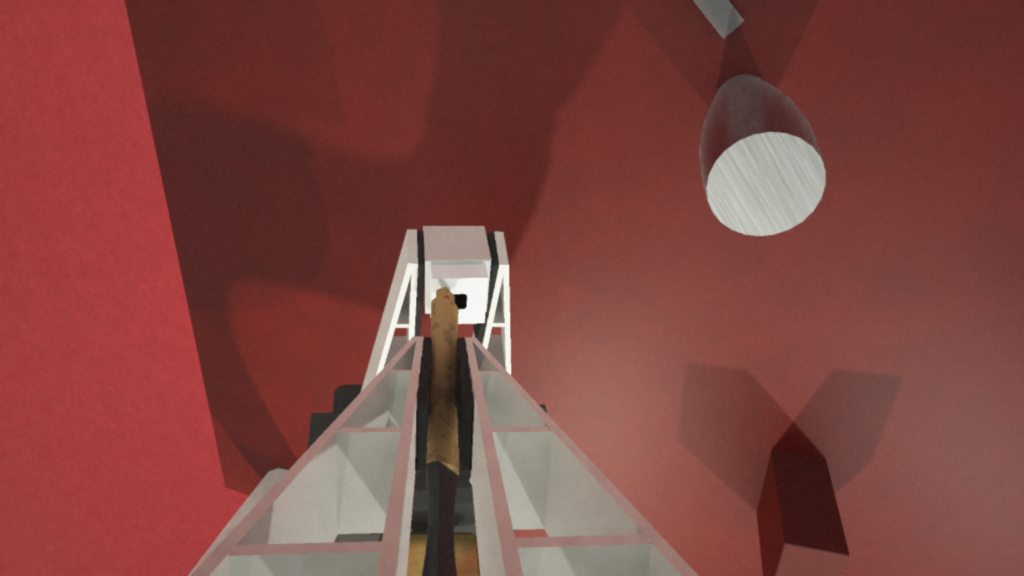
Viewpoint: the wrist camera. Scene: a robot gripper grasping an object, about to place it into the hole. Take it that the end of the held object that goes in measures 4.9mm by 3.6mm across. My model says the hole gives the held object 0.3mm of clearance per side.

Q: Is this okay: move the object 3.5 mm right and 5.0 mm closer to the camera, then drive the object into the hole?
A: Not yet. That move goes the wrong way. Tilt the object's tail end 5 deg right and 10 deg closer to the camera, pivoting on its leading end. Twist it 30 deg clockwise, as seen from its tail end. Shift the object 3.5 mm right and 5.0 mm farther from the camera. Then slide it straight in.

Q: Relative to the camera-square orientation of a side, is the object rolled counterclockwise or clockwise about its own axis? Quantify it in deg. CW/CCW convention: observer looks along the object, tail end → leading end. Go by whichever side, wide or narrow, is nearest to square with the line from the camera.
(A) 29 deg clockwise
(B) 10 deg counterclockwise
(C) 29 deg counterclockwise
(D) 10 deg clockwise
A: C

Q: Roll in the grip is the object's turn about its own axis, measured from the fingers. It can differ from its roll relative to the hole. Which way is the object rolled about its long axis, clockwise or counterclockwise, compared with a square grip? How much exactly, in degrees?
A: counterclockwise, 30 deg
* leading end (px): (445, 293)
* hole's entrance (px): (459, 301)
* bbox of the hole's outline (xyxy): [451, 293, 467, 309]
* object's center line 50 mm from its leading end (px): (442, 470)
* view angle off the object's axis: 50 deg
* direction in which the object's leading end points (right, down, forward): [-0.06, -0.76, 0.65]
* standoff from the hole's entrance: 1.6 mm
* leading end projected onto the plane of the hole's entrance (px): (444, 289)
